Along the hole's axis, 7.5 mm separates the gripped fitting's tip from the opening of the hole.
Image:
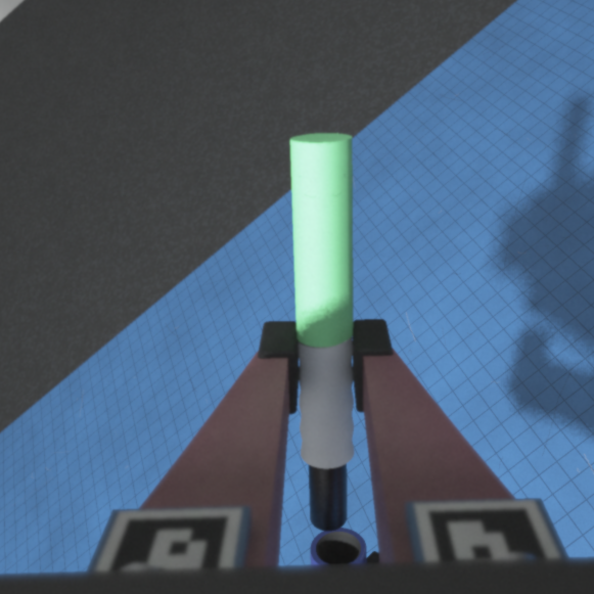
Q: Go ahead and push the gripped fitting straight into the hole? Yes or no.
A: No. Move the gripped fitting 2.2 mm right and 1.4 mm towards the camera. Then push it straight in.
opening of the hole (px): (338, 548)
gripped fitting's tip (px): (328, 518)
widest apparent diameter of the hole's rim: 41 px
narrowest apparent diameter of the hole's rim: 31 px
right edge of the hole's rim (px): (359, 547)
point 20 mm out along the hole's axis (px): (337, 477)
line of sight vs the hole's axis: 46°
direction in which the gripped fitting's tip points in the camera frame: [0.01, 0.96, 0.29]
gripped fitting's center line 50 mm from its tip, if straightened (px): (324, 326)
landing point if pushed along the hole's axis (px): (329, 544)
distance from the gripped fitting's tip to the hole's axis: 2.6 mm
